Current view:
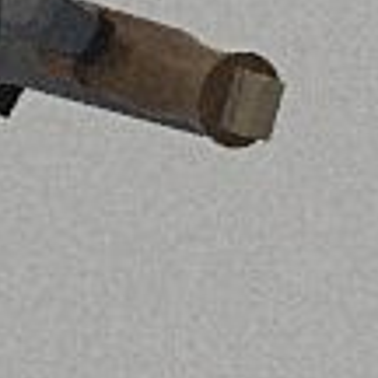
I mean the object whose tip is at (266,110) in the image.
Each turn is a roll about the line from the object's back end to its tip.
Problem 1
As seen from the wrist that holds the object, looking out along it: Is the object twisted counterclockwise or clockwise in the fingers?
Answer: Clockwise
